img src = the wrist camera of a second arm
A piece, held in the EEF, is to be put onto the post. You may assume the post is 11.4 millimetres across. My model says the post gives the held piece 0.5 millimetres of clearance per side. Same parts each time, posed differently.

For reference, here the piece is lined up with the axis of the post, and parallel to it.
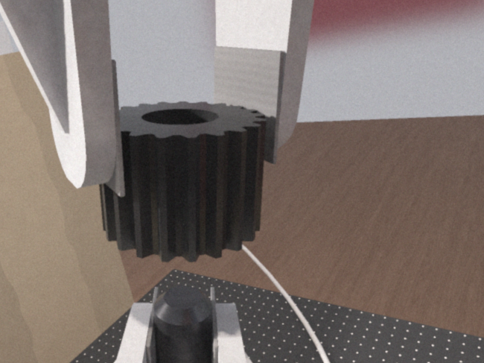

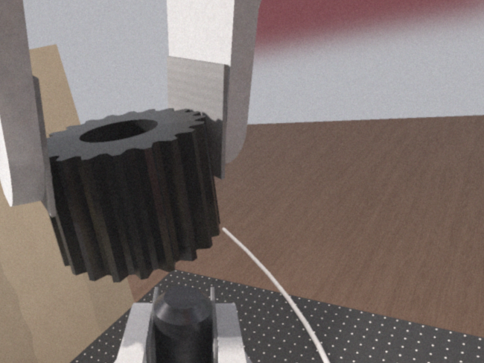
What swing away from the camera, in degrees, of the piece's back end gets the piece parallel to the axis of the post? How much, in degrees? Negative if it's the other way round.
0.1
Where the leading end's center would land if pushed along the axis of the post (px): (145, 304)
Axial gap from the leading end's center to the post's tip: 14.5 mm

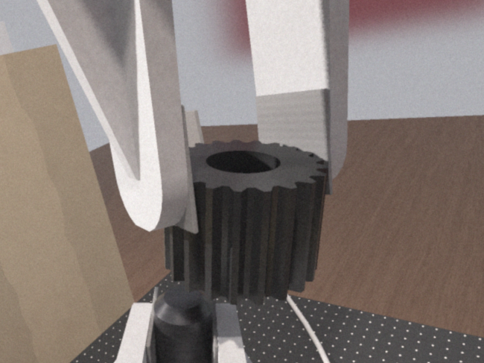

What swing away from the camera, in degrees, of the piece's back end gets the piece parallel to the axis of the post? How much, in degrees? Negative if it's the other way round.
0.0
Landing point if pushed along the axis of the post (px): (237, 296)
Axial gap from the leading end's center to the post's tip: 8.2 mm

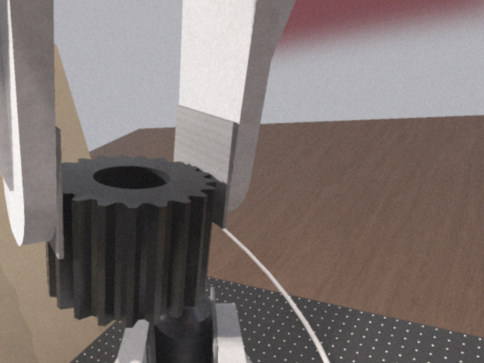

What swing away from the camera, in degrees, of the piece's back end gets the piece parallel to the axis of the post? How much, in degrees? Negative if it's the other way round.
-2.4
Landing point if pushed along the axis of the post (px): (131, 310)
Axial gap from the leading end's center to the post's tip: 6.8 mm

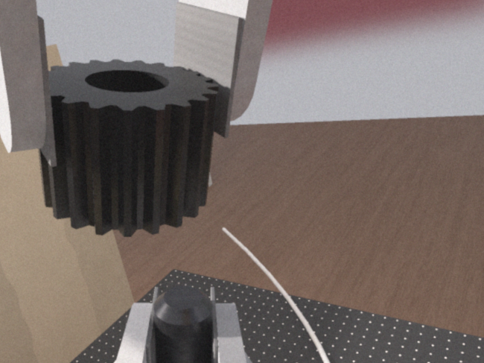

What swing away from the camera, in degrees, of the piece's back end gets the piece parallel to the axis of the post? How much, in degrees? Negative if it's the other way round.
7.8
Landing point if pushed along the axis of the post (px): (134, 298)
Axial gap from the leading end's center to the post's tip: 22.2 mm

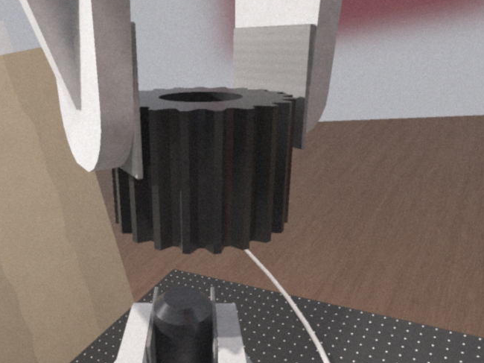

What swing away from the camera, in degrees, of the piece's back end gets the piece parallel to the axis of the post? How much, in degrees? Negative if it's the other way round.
-2.3
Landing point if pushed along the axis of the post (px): (200, 314)
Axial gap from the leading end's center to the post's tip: 19.8 mm
